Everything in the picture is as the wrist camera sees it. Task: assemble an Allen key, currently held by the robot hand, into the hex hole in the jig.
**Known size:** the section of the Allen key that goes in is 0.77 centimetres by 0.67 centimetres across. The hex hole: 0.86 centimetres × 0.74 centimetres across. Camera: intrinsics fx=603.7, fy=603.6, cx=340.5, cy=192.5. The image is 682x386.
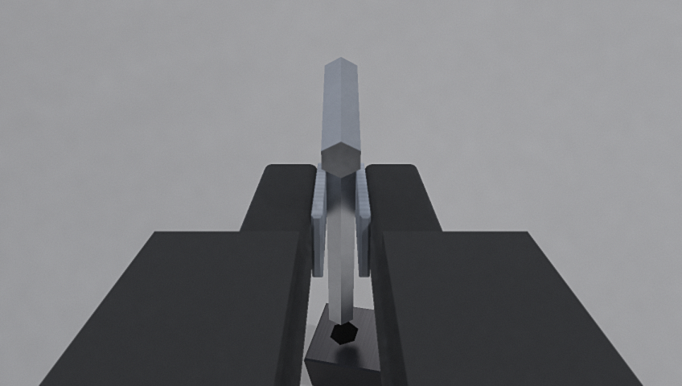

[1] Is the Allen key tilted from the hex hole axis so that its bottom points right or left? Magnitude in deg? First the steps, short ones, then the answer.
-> Bottom at (340, 314)
50 mm back along its center line: (340, 175)
If it were straight, that would be at (307, 177)
The difference has a component of 33.1 px right
At about 4.39 px/mm, that's 33.1 / 4.39 = 7.5 mm
Its rear end leans asin(7.5 / 50) = 9° that way, so its bottom points left
Answer: 9° left
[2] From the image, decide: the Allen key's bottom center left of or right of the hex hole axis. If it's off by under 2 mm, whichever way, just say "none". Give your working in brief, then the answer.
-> Bottom at (340, 314), hex hole at (344, 332)
Gap along the axis ≈ 8.4 mm
Pushed straight in, it lands at (345, 333)
Its miss has a component of 1.1 px right
Scale that way ≈ 3.46 px/mm
Offset = 1.1 / 3.46 = 0.3 mm
Answer: none
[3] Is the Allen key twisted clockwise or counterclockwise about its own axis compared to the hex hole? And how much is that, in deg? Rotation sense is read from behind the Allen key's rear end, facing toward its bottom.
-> 17° counterclockwise
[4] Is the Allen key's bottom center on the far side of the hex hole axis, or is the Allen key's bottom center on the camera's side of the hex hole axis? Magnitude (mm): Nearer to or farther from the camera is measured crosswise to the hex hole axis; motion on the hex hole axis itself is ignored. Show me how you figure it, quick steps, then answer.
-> Bottom at (340, 314), hex hole at (344, 332)
Gap along the axis ≈ 8.4 mm
Pushed straight in, it lands at (345, 333)
Its miss has a component of 0.4 px towards the camera
Scale that way ≈ 2.81 px/mm
Offset = 0.4 / 2.81 = 0.1 mm
Answer: 0.1 mm to the camera's side
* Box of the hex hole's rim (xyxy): [330, 321, 357, 344]
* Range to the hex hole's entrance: 17.9 cm
